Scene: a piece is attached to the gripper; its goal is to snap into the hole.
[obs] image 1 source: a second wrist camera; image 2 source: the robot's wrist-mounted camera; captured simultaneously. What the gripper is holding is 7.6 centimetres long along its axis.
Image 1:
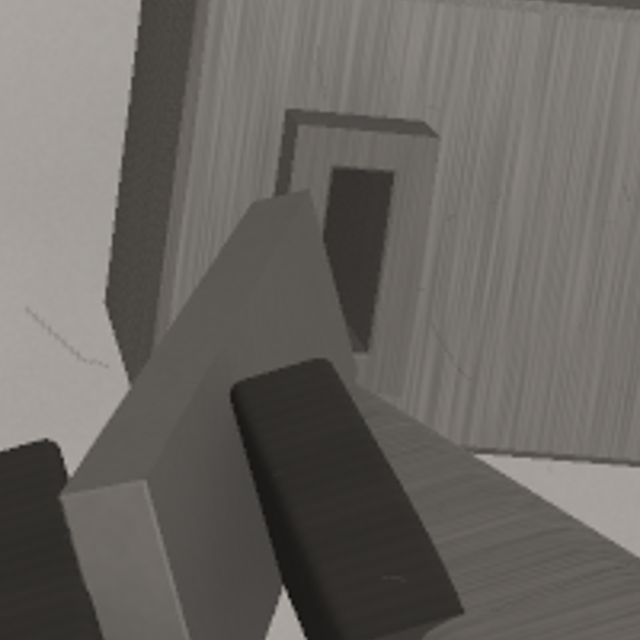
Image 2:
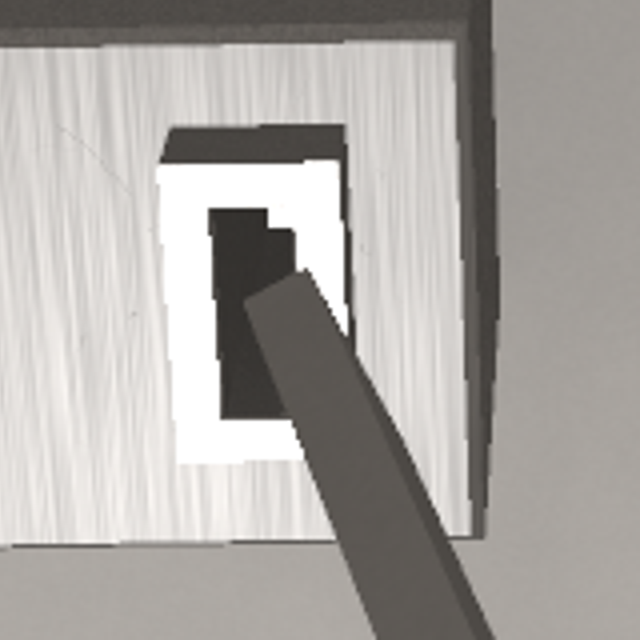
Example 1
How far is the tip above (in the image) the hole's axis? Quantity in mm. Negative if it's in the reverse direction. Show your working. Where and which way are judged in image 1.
Tip at [305, 286], hole at [351, 262]
Gap along the axis ≈ 8.3 mm
Pushed straight in, it lands at [289, 258]
Its miss has a component of 5.3 px toward the top of the picture
Scale that way ≈ 10.43 px/mm
Offset = 5.3 / 10.43 = 0.5 mm
Answer: +0.5
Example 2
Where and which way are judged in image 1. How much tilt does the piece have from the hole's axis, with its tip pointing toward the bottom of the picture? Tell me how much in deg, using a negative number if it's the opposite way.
+2
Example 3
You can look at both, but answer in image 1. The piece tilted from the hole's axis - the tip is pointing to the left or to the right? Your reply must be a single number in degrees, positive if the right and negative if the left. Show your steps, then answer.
Tip at [305, 286]
50 mm back along its center line: [215, 474]
If it were straight, that would be at [441, 513]
The difference has a component of 221.0 px to the left
At about 14.72 px/mm, that's 221.0 / 14.72 = 15.0 mm
Its rear end leans asin(15.0 / 50) = 17° that way, so its tip points to the right
Answer: +17
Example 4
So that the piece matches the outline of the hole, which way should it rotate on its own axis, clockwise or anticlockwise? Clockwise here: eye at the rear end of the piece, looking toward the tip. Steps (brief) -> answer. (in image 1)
Across its tip, its midline runs from [277, 292] to [334, 280]
Matched to the hole, that would run from [276, 281] to [334, 291]
So it's rolled about 22° anticlockwise
Answer: Clockwise
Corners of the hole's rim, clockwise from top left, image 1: [333, 168], [395, 173], [368, 355], [307, 350]
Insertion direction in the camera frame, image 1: [-0.06, -0.21, 0.98]
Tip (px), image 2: [323, 370]
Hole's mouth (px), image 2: [256, 314]
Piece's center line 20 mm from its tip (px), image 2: [389, 524]
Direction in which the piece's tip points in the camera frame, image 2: [-0.32, -0.29, 0.90]
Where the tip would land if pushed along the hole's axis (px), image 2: [334, 311]
